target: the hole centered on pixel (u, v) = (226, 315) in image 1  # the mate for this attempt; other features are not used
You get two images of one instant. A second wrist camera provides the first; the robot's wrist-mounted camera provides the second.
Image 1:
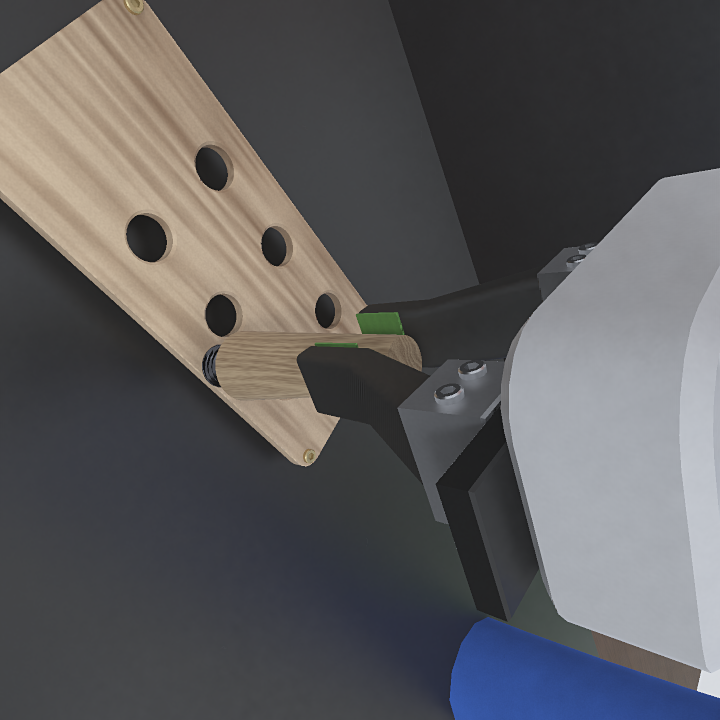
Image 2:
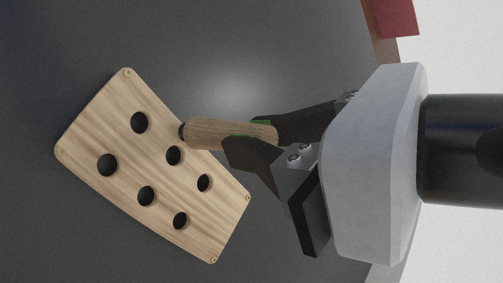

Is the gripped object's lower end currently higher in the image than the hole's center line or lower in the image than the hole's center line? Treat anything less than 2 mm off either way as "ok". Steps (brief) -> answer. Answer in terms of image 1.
Tip at (219, 366), hole at (226, 315)
Gap along the axis ≈ 5.6 mm
Pushed straight in, it lands at (211, 365)
Its miss has a component of 50.1 px down in the image
Scale that way ≈ 2.68 px/mm
Offset = 50.1 / 2.68 = 18.7 mm
Answer: Lower
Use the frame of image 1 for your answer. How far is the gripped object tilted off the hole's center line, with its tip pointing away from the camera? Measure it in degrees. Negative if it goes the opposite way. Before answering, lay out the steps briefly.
If it were straight, the gripped object would be seen about 33° from end-on
It's seen about 34° from end-on
Its back end leans 34 - 33 = 1° away from the camera, so its tip points toward the camera
Answer: -1
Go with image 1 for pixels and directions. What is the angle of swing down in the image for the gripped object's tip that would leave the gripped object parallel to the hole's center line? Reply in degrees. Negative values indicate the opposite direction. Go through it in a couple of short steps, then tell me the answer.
Tip at (219, 366)
50 mm back along its center line: (314, 365)
If it were straight, that would be at (312, 372)
The difference has a component of 7.6 px up in the image
At about 3.3 px/mm, that's 7.6 / 3.3 = 2.3 mm
Its back end leans asin(2.3 / 50) = 3° that way, so its tip points down in the image
Answer: -3
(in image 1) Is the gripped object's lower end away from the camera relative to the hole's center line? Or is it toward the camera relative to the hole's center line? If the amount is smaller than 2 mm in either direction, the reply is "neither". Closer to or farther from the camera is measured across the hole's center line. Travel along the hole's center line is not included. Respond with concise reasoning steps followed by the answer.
Image 1: tip at (219, 366), hole at (226, 315)
Image 2: tip at (186, 131), hole at (175, 155)
Let g be the gap along the axis, d the offset away from image 1's camera, and s the offset downward in image 1
s ≈ 18.7 mm
In image 1 it looks -3.3 mm out along the axis: 0.55 g + 0.83 d - 0.07 s = -3.3
In image 2 it looks 5.5 mm out along the axis: 0.51 g - 0.85 d - 0.14 s = 5.5
Solving: g = 5.7 mm, d = -6.2 mm
Answer: Toward
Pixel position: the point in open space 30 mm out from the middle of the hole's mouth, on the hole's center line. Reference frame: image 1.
(275, 313)
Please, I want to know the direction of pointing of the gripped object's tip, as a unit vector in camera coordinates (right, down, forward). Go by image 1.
[-0.75, 0.02, 0.67]
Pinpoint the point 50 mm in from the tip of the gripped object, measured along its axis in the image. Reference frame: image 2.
(228, 135)
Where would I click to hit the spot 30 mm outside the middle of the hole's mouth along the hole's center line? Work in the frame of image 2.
(197, 159)
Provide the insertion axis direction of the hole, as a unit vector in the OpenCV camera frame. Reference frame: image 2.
[-0.73, -0.03, 0.68]
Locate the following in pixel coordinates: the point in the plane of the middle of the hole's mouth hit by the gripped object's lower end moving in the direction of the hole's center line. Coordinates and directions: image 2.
(182, 131)
